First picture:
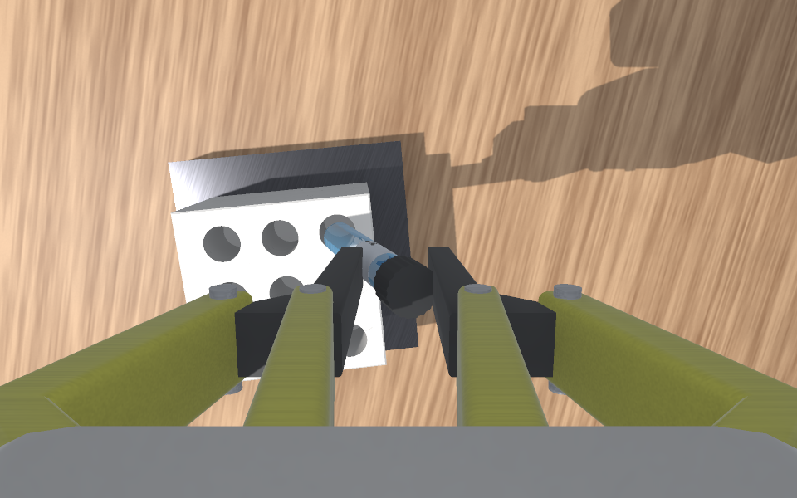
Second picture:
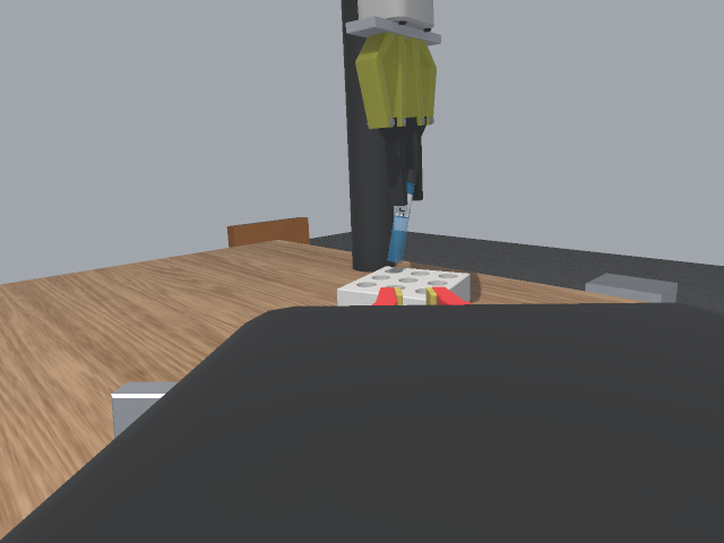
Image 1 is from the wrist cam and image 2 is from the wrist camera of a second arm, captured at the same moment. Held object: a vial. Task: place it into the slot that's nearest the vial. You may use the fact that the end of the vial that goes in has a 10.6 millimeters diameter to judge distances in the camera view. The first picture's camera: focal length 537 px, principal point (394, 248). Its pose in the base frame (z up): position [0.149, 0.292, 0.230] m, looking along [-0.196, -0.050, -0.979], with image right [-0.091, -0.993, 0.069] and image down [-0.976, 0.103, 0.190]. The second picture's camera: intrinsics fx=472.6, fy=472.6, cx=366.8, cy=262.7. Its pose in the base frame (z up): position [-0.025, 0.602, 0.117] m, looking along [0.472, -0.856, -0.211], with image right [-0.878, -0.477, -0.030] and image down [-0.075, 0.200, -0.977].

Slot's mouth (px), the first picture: (337, 232)
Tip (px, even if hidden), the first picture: (338, 236)
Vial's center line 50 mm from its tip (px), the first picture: (387, 273)
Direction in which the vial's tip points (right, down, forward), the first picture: [-0.36, -0.21, 0.91]
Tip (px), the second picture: (394, 262)
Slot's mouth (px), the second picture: (393, 271)
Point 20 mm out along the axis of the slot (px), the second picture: (393, 243)
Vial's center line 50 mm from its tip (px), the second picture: (405, 193)
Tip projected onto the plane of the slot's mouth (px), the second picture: (394, 271)
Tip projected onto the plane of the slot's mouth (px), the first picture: (338, 233)
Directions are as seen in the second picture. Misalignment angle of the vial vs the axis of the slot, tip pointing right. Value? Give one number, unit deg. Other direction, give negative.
-10
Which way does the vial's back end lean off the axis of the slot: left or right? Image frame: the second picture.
Right
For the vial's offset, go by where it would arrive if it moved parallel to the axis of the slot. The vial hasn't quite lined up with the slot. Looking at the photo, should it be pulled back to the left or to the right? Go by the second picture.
It should be pulled back to the left.
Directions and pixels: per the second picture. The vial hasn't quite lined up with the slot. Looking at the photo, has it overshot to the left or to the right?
It has overshot to the right.
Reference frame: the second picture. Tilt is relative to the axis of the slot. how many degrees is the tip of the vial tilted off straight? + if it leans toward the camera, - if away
+14°
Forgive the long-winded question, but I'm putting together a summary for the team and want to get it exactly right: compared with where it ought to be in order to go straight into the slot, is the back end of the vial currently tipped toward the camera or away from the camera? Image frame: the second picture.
Away
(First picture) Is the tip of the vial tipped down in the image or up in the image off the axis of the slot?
Up
